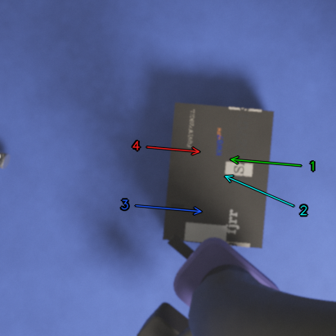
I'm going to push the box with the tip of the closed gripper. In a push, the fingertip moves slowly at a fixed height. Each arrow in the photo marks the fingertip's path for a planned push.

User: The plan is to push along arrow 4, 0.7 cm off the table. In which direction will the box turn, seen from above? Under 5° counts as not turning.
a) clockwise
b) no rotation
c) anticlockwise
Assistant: a
